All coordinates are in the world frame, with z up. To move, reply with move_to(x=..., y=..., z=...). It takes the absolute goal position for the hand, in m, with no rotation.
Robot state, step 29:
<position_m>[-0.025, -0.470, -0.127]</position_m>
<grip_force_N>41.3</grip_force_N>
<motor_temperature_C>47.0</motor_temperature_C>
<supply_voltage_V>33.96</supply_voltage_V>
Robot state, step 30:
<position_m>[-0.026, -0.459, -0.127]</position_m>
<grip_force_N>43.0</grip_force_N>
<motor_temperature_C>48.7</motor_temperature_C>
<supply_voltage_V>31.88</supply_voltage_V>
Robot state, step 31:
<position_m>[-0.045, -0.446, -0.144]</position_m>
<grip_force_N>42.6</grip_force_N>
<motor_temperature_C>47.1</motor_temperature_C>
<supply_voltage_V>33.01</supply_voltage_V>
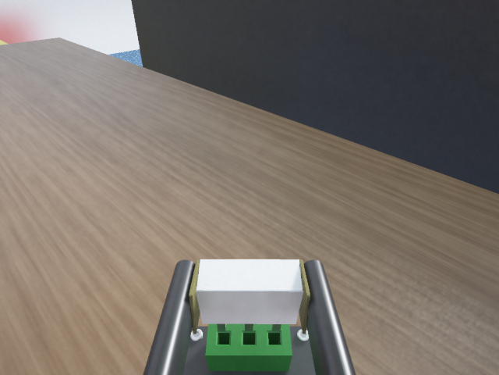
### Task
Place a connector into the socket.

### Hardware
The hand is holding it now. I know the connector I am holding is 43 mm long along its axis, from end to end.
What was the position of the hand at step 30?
[-0.026, -0.459, -0.127]
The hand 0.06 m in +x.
move_to(x=0.015, y=-0.446, z=-0.144)
